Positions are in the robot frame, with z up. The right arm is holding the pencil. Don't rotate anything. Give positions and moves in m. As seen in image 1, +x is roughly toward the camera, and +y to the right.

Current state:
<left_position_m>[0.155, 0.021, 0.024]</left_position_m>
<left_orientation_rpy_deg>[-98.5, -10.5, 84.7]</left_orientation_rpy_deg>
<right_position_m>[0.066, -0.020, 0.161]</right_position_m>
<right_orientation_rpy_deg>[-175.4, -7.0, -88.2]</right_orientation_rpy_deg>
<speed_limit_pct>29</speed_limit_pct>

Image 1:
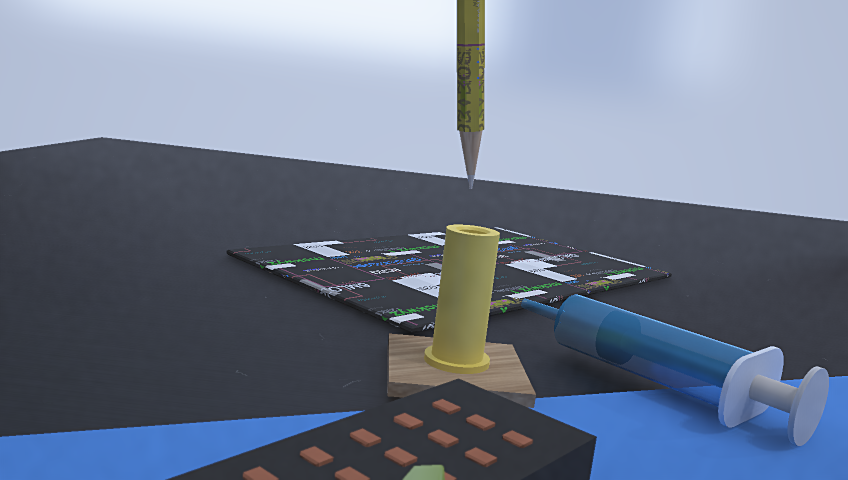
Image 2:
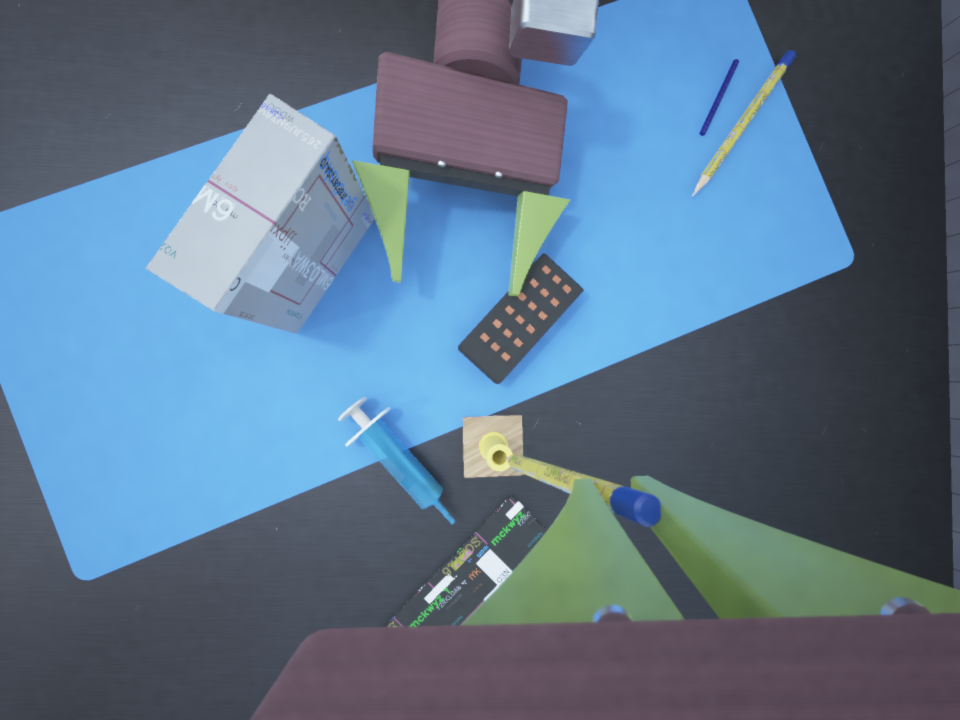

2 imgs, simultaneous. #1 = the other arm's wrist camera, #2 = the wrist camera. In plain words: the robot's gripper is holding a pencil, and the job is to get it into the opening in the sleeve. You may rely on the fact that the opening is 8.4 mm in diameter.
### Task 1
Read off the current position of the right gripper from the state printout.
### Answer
[0.066, -0.020, 0.161]
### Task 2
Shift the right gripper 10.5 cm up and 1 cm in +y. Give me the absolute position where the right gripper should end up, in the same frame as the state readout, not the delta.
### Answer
[0.066, -0.010, 0.266]
